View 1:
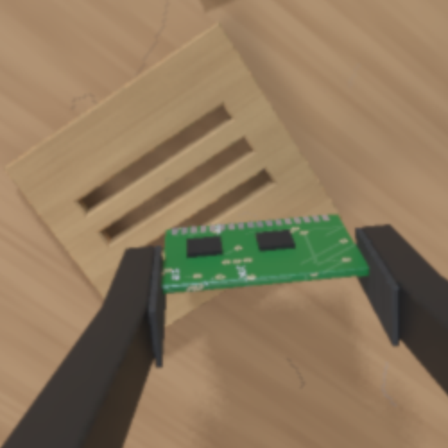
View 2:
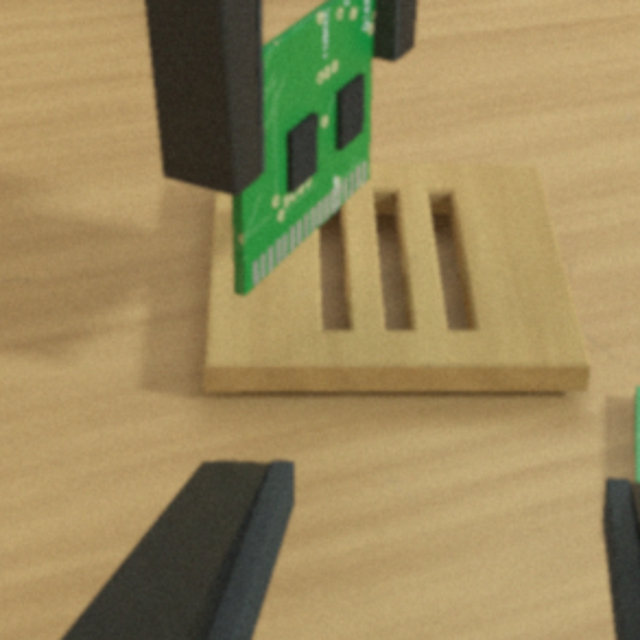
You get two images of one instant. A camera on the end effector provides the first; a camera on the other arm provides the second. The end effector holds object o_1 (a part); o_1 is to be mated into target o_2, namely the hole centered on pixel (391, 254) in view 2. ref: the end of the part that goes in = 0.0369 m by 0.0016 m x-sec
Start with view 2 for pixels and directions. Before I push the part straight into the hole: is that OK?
No. Twist the part 28° anticlockwise, as seen from its tail end. Move the part 12.2 mm to the right and 11.7 mm further from the camera. Then slide it straight in.
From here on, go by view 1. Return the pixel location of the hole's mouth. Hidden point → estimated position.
(175, 192)
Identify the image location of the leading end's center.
(251, 224)
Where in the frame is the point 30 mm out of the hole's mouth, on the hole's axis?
(175, 236)
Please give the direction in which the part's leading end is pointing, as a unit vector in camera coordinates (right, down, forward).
[-0.03, -0.33, 0.94]
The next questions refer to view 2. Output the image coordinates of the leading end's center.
(306, 233)
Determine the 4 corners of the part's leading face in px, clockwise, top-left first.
(234, 294), (359, 177), (369, 180), (245, 297)
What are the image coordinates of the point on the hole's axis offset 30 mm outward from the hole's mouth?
(399, 65)
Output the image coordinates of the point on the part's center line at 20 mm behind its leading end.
(306, 99)
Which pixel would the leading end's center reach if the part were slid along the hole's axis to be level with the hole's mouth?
(305, 294)
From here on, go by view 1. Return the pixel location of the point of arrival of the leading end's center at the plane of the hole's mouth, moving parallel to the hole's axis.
(248, 211)
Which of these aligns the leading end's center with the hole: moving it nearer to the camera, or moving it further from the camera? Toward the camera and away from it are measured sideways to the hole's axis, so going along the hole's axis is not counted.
nearer
